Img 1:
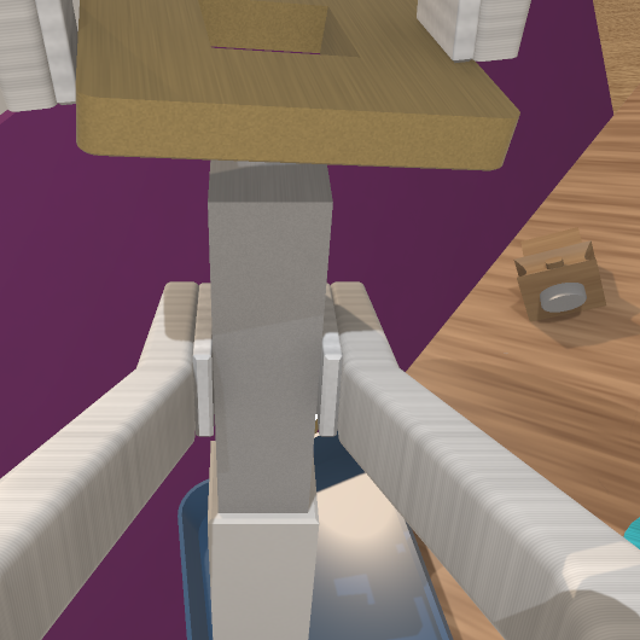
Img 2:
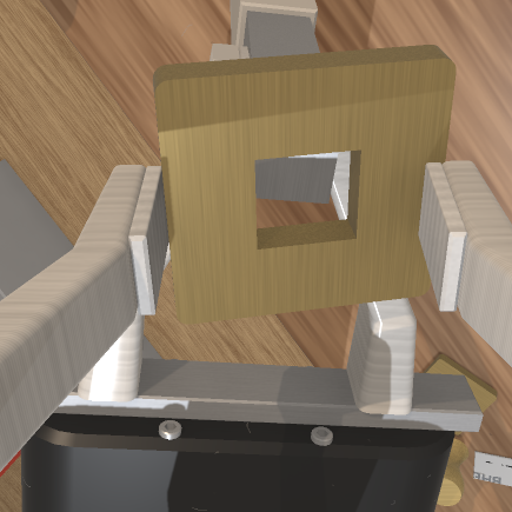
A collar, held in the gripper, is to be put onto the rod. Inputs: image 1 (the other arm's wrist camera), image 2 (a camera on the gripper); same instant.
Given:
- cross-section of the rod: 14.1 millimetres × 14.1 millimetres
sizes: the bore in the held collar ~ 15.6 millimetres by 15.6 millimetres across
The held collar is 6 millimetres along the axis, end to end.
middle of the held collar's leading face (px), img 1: (267,75)
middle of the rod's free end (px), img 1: (268,171)
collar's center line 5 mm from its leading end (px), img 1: (273,31)
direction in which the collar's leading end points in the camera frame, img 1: [-0.12, 0.77, 0.63]
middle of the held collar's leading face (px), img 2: (300,182)
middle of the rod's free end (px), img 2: (294,165)
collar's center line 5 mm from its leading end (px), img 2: (306,198)
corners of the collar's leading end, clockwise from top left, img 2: (151,64), (443,42), (418,274), (175,303)
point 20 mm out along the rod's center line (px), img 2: (304,231)
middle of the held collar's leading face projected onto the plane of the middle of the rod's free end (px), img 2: (294,149)
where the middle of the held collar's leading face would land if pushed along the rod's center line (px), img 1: (266,159)
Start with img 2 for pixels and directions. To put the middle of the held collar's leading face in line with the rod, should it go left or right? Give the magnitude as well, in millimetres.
left, 0.5 mm
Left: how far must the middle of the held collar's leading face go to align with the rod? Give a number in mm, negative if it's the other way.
0.5
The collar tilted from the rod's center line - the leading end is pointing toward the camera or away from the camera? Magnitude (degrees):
toward, 1 degree
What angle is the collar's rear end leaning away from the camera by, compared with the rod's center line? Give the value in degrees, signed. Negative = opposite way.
1
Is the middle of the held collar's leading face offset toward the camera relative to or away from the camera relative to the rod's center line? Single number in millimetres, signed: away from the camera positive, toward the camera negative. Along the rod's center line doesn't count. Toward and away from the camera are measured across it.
-2.9
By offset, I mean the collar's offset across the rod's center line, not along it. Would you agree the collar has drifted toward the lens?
Yes
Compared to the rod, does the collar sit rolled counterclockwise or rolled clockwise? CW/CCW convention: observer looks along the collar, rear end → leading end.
counterclockwise
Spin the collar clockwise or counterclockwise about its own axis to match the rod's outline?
clockwise
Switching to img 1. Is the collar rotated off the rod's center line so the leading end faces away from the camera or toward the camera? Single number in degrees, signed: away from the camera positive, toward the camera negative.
-1
